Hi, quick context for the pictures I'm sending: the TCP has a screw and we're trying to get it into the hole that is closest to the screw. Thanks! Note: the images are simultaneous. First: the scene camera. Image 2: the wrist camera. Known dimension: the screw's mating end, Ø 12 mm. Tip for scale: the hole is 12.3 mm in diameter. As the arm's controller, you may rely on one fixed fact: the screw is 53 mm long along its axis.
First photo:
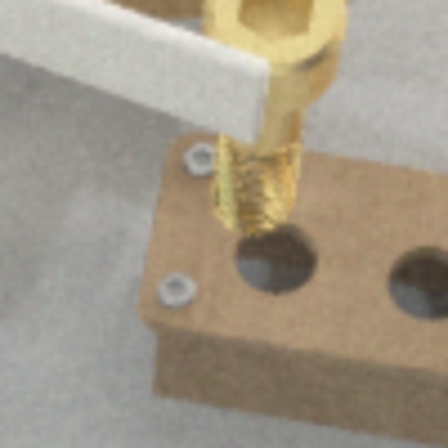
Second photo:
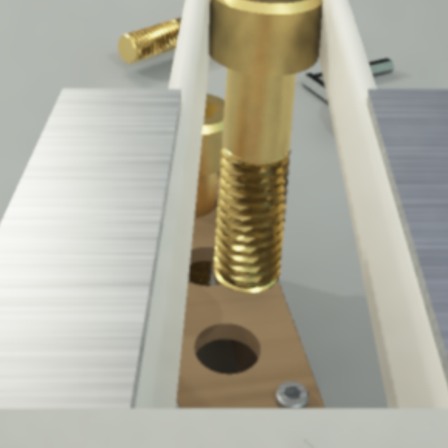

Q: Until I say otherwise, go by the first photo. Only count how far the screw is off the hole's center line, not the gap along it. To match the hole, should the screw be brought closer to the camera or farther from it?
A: Farther

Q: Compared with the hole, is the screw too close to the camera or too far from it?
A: Too close

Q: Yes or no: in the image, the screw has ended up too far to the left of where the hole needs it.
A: Yes
